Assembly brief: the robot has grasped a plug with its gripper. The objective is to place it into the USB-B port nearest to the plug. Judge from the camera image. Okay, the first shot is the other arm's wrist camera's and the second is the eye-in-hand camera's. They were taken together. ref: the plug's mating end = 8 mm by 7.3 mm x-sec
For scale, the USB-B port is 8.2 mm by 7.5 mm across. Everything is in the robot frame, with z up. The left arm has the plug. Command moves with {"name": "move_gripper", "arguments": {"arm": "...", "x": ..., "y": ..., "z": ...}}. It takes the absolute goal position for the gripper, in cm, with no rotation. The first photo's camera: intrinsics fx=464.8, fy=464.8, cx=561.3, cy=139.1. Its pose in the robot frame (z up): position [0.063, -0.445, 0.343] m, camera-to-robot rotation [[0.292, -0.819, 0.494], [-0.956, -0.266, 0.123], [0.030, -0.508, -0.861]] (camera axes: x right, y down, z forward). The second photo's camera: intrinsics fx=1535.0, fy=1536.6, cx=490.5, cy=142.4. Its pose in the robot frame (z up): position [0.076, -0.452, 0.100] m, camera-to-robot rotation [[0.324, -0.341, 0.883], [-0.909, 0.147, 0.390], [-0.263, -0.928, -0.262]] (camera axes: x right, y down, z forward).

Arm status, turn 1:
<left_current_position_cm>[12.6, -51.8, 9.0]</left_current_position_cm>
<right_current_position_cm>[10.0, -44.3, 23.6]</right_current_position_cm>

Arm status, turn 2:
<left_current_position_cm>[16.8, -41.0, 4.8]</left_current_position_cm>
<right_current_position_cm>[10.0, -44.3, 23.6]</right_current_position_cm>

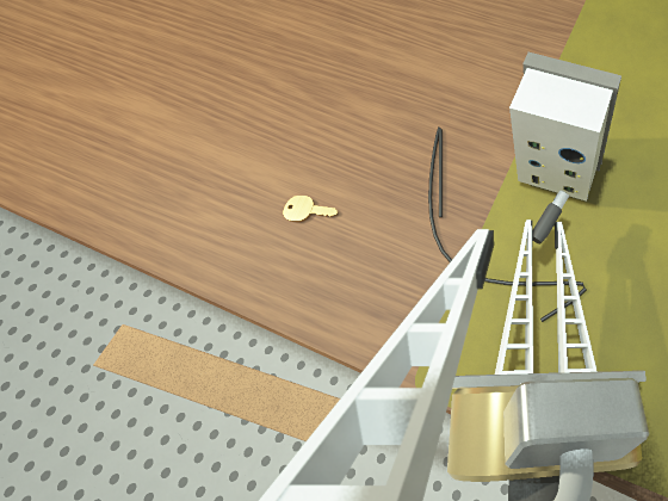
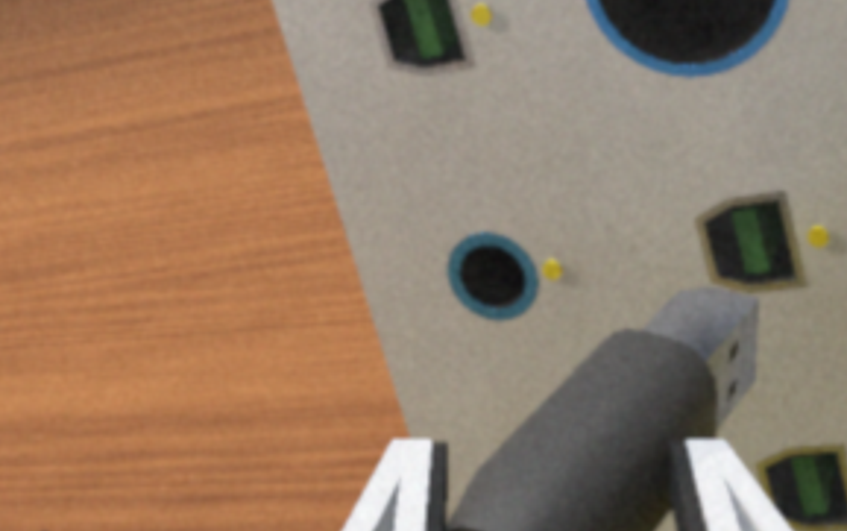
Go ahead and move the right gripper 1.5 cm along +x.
{"name": "move_gripper", "arguments": {"arm": "right", "x": 11.5, "y": -44.3, "z": 23.6}}
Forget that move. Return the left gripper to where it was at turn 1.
{"name": "move_gripper", "arguments": {"arm": "left", "x": 12.6, "y": -51.8, "z": 9.0}}
